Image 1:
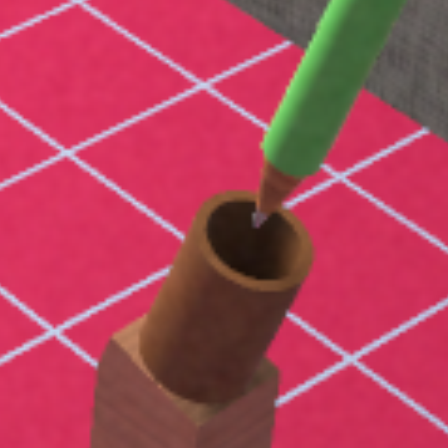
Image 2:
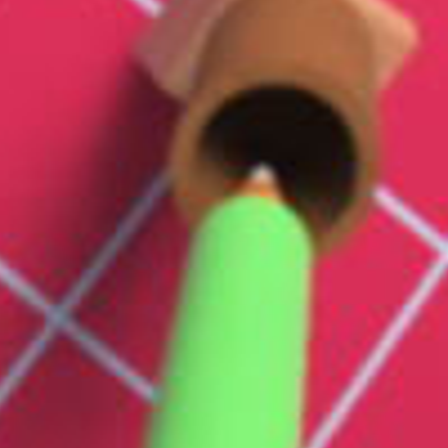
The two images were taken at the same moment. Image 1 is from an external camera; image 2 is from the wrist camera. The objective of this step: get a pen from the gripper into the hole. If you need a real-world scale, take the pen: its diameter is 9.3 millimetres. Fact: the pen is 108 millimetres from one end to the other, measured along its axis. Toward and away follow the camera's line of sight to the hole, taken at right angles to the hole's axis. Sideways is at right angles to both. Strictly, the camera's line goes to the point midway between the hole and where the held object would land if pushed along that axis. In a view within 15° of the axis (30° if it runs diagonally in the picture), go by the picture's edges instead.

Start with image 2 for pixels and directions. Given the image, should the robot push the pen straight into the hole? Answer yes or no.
Yes. It's lined up and straight, so push it straight in.
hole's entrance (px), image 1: (254,239)
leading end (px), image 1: (256,224)
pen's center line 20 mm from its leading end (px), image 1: (298,139)
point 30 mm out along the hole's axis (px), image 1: (319,112)
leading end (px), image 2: (262,173)
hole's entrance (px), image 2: (275,166)
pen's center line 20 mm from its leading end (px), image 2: (247,274)
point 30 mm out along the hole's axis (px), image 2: (254,324)
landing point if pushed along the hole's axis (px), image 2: (265,155)
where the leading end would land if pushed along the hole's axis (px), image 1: (247,242)
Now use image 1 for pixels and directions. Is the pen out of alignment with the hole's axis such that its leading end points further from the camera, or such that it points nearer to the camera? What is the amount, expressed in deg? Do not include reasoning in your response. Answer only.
0 degrees
